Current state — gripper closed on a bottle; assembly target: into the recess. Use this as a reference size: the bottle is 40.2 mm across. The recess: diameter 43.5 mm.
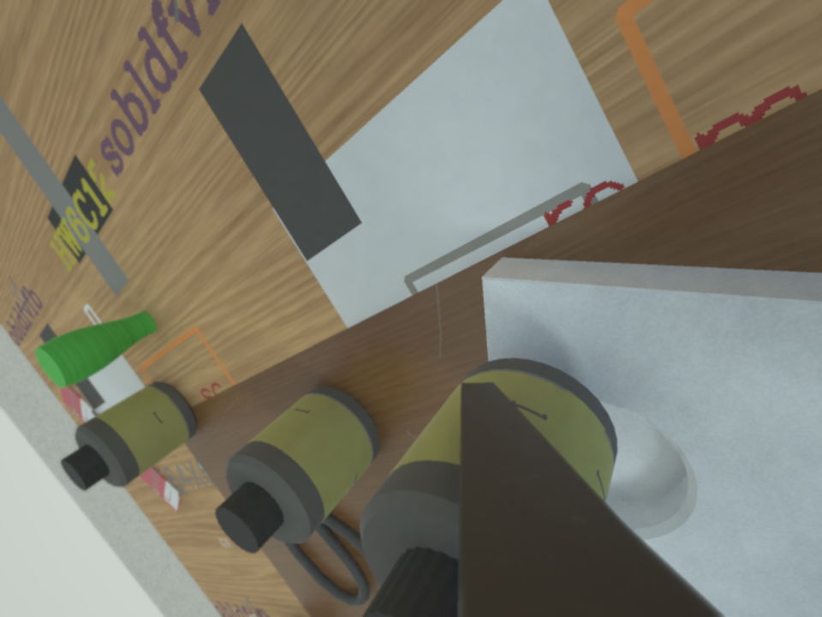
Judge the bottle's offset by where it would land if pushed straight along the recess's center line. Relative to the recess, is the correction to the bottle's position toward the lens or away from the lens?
Away from the lens
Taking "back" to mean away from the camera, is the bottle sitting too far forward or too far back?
too far forward
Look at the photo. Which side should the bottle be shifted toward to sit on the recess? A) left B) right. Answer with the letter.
B
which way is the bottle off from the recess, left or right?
left
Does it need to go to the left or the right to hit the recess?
right
